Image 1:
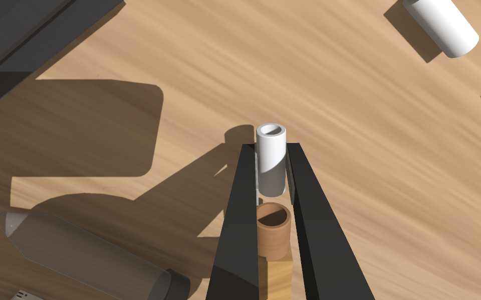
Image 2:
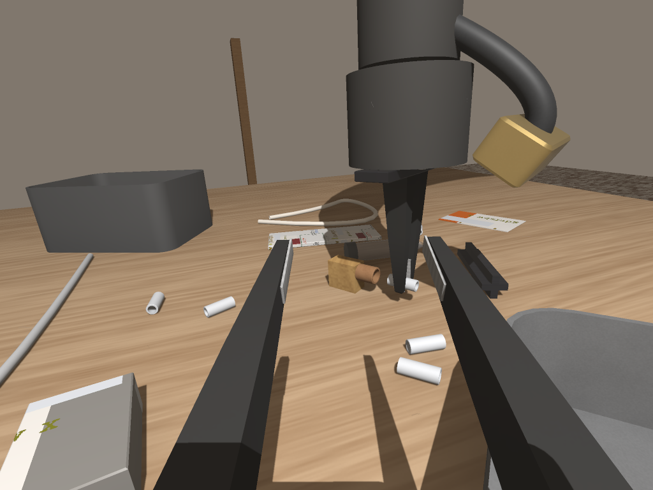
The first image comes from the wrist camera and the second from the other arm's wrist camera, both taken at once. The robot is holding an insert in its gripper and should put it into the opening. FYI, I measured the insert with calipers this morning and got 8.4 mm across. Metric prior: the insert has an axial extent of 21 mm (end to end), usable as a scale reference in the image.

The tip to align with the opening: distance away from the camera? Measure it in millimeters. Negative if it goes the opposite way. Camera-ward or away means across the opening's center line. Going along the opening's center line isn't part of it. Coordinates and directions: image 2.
0.0
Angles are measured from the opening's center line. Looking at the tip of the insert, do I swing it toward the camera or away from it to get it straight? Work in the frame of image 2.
Away
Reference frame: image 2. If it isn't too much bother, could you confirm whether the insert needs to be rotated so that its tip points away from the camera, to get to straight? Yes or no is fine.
Yes
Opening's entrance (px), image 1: (271,214)
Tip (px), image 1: (271,188)
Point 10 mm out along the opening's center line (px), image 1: (271,191)
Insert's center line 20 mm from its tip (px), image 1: (270,132)
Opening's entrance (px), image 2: (376,275)
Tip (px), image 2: (389,279)
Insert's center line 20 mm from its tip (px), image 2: (415,285)
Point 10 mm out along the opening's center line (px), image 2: (388,278)
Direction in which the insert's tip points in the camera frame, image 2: [-0.81, -0.17, 0.56]
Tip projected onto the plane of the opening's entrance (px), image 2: (376,276)
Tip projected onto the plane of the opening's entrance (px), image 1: (271,214)
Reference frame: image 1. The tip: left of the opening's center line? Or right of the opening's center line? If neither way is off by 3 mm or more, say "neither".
neither
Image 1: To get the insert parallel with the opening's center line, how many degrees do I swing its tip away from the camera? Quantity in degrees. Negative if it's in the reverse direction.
+1
